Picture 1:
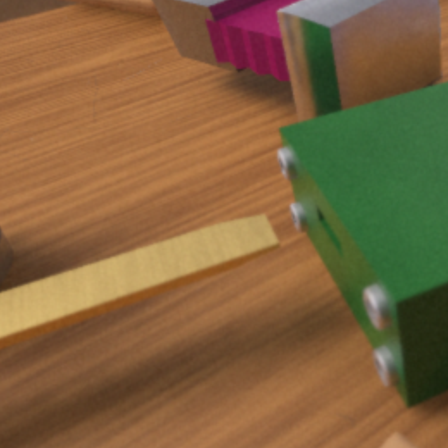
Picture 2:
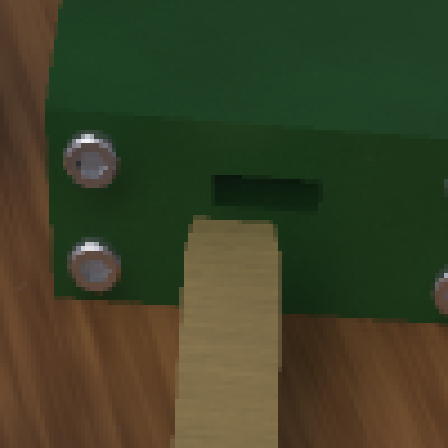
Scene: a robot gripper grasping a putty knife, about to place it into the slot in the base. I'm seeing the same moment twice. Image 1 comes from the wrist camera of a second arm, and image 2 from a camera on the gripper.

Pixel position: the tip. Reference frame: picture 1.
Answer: (272, 230)
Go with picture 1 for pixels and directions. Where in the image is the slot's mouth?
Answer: (329, 230)
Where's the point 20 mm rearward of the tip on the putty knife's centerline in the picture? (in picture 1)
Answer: (158, 267)
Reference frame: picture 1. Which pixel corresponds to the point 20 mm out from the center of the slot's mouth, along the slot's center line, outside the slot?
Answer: (220, 268)
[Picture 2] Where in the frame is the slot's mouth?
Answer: (266, 193)
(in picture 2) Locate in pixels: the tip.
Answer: (233, 224)
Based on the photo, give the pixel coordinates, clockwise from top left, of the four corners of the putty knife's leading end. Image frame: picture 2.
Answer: (193, 217), (273, 223), (273, 231), (193, 225)
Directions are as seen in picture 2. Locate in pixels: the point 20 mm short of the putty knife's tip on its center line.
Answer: (230, 323)
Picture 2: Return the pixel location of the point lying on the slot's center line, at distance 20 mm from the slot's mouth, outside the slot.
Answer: (264, 288)
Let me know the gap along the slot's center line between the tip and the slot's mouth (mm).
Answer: 9
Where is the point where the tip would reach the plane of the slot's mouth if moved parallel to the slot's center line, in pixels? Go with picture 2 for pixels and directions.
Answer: (235, 181)
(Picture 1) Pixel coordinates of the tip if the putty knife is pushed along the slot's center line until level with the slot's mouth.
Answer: (321, 214)
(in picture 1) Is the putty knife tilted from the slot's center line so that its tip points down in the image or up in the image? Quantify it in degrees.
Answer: 0.1° up
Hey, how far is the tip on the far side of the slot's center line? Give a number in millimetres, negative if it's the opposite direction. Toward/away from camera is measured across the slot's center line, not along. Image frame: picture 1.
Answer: +2
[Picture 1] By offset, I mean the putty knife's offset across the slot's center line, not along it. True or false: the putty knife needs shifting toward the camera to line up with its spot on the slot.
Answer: True
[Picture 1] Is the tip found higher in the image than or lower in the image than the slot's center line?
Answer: higher
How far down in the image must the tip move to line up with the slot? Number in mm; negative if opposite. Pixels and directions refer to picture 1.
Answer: +3
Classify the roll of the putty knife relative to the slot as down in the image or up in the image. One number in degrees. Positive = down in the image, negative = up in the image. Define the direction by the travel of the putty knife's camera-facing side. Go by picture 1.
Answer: 0.0
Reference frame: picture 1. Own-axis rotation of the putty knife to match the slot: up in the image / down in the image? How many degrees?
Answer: 0.0°
